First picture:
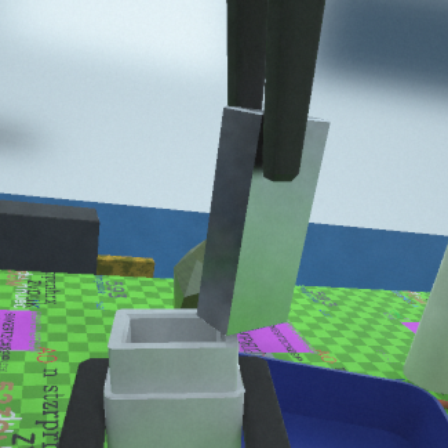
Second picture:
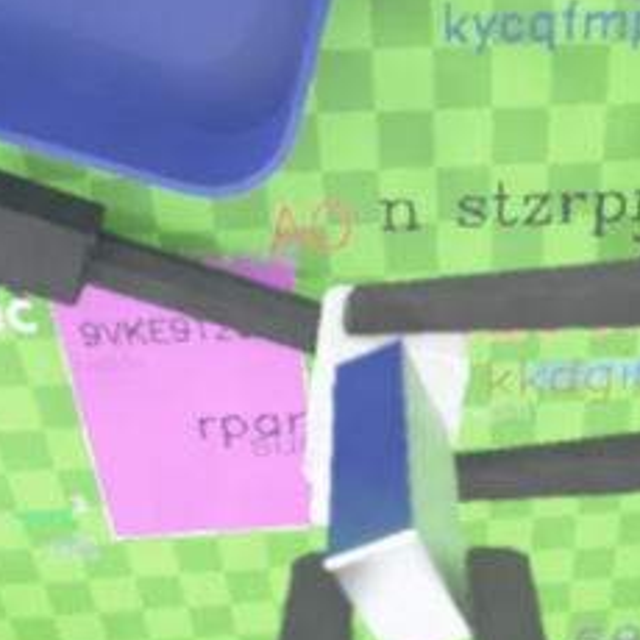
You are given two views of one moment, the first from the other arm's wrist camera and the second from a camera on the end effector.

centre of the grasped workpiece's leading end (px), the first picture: [242, 319]
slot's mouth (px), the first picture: [173, 327]
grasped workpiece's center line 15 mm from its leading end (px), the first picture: [254, 246]
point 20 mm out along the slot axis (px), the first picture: [173, 226]
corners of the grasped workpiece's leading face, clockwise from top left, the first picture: [196, 316], [255, 305], [286, 323], [226, 337]
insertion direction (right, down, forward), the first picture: [-0.02, 0.90, 0.44]
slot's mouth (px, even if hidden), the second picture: [383, 469]
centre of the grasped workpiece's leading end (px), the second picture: [392, 398]
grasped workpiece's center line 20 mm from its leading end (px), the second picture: [397, 493]
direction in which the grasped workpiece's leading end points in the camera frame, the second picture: [-0.09, -0.62, 0.78]
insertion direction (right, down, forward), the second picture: [-0.06, -0.70, 0.71]
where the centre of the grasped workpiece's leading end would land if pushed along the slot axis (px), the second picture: [392, 393]
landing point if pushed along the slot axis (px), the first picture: [241, 324]

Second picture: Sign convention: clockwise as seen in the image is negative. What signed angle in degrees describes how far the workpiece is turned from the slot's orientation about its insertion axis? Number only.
33

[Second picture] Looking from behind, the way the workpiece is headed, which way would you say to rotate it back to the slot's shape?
Clockwise.

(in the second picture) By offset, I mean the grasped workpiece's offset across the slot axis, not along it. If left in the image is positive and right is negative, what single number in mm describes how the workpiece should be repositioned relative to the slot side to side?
+1 mm

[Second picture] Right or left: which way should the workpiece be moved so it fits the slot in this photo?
left

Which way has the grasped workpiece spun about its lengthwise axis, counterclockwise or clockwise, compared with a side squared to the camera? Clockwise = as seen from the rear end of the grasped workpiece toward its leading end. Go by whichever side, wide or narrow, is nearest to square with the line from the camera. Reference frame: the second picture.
counterclockwise

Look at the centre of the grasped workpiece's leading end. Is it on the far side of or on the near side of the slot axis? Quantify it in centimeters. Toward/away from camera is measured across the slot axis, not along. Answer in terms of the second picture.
1.3 cm to the near side

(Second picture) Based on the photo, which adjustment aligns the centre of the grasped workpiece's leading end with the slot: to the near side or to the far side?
far side

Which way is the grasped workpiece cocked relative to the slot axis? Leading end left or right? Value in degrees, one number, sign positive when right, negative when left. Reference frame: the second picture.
-1

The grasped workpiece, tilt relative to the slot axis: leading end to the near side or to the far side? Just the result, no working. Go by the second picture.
far side

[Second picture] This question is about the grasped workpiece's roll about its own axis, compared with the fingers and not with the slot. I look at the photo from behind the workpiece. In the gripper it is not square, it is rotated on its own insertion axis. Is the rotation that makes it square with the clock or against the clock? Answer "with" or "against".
with
